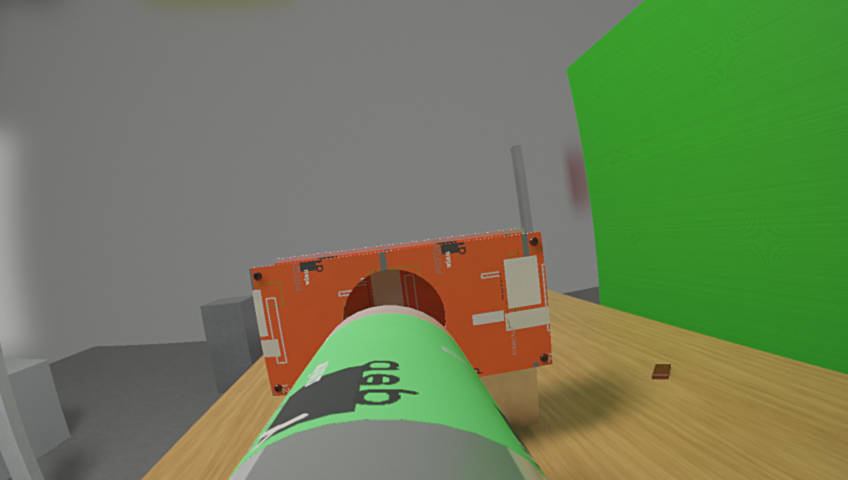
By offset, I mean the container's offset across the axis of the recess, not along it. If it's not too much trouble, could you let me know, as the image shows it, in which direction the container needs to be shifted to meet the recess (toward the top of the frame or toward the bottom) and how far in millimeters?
Toward the top of the frame, 8 mm
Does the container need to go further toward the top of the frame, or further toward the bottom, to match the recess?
Further toward the top
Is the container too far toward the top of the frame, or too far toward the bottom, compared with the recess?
Too far toward the bottom
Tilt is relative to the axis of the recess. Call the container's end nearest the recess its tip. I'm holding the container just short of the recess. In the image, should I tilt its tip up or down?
Up
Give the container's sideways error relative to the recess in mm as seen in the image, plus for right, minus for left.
+3 mm
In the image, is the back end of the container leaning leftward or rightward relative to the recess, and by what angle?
Rightward, 3.4°
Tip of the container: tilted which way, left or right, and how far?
3.4° to the left
